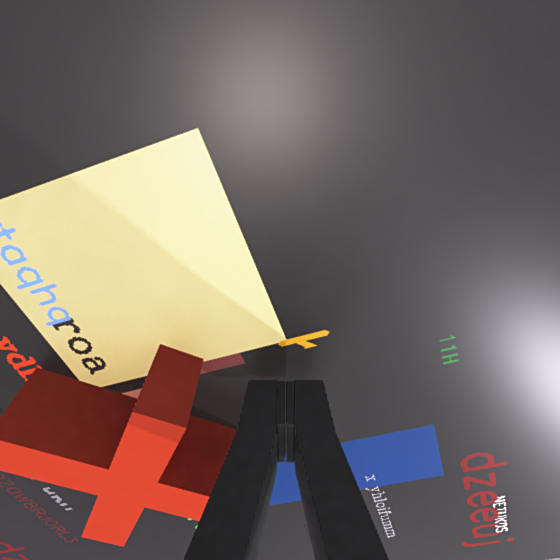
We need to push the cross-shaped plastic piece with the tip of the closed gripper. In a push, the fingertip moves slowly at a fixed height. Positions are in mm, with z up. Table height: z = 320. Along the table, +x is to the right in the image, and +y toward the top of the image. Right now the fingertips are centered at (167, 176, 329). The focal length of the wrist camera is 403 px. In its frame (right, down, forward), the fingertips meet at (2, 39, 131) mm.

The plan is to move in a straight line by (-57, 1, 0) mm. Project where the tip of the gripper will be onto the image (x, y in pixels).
(110, 396)

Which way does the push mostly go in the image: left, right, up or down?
left

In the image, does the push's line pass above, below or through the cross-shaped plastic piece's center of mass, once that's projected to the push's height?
Above it

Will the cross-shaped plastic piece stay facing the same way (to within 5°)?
No
